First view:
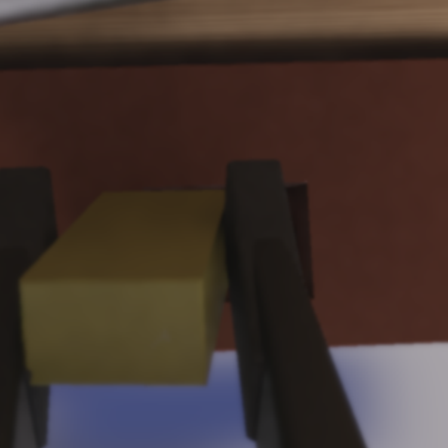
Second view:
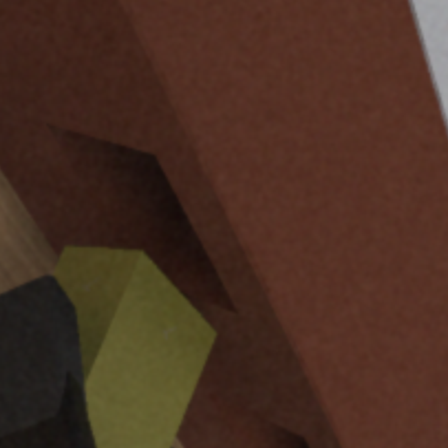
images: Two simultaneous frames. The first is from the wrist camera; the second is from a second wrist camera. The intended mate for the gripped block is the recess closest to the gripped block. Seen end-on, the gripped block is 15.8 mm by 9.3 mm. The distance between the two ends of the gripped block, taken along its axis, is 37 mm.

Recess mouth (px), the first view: (228, 242)
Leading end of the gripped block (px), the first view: (167, 227)
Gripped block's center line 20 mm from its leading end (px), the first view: (142, 274)
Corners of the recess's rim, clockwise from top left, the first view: (143, 187), (307, 182), (314, 299), (146, 305)
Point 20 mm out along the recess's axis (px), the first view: (248, 243)
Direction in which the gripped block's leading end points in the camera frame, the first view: [0.13, -0.08, 0.99]
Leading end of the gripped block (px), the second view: (143, 287)
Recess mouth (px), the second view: (144, 221)
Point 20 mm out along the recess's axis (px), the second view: (5, 375)
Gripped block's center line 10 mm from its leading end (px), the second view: (106, 376)
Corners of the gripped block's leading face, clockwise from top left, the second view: (66, 243), (143, 248), (218, 330), (144, 321)
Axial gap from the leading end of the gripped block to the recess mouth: 2.6 mm
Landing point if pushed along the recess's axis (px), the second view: (160, 269)
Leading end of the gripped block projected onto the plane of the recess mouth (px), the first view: (166, 227)

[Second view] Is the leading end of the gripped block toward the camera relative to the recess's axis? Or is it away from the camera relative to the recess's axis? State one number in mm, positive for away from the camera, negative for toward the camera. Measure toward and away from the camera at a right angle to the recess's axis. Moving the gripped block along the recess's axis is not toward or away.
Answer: 6.8

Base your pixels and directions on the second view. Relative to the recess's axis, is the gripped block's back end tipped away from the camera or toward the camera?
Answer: Toward

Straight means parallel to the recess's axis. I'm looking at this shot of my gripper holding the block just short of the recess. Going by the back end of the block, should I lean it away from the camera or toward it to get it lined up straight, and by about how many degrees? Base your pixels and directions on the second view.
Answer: Away from the camera, 4°

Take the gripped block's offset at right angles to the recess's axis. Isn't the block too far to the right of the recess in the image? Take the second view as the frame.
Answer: Yes

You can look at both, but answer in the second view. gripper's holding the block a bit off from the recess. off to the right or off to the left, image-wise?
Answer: to the right

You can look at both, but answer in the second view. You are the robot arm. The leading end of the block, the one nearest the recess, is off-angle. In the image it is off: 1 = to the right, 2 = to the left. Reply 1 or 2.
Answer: 2

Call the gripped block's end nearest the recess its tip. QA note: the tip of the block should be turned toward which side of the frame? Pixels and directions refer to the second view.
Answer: Right

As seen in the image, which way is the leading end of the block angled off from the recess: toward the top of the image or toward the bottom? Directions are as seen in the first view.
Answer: top

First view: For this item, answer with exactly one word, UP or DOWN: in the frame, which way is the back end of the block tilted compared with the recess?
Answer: DOWN
